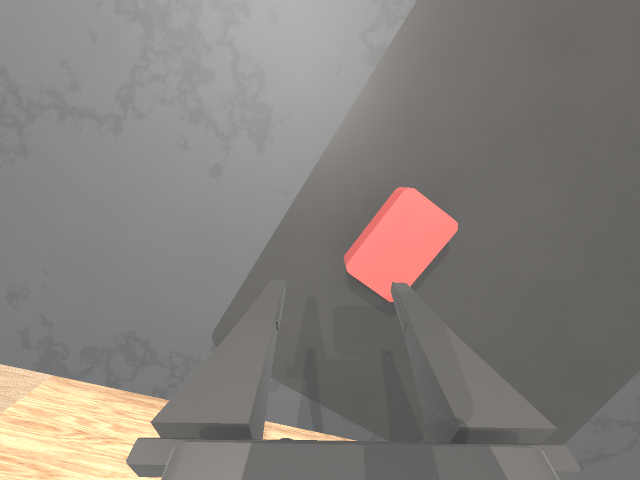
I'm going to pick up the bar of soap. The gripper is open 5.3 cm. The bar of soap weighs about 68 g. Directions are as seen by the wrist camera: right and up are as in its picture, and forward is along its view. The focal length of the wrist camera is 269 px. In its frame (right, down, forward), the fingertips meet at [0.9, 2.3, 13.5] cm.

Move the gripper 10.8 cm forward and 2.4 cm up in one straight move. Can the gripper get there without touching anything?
No.

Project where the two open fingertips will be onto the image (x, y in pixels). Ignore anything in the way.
[300, 238] and [359, 239]
